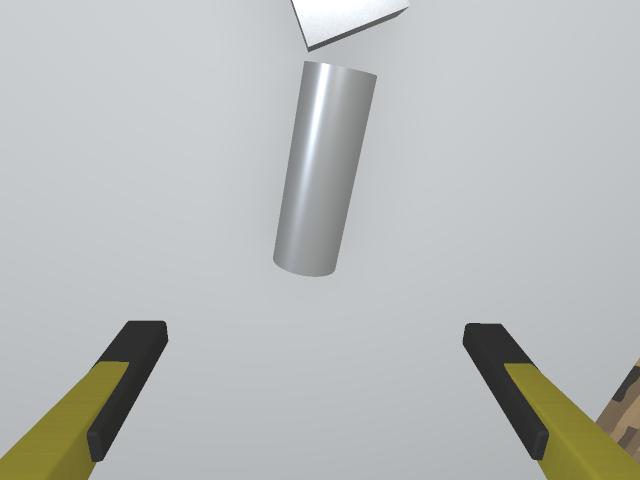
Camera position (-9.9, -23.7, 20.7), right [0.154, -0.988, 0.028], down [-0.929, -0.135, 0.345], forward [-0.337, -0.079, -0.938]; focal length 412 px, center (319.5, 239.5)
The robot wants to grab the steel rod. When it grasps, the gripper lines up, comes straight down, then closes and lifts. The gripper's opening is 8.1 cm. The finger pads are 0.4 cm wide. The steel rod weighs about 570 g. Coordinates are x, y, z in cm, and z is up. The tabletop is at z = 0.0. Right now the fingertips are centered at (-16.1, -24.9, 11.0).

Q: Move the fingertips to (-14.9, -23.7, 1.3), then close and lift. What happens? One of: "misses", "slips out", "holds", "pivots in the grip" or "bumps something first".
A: holds

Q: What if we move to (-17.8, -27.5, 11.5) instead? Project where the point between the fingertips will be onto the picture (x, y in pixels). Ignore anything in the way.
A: (401, 402)

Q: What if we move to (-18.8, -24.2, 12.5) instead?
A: (278, 451)
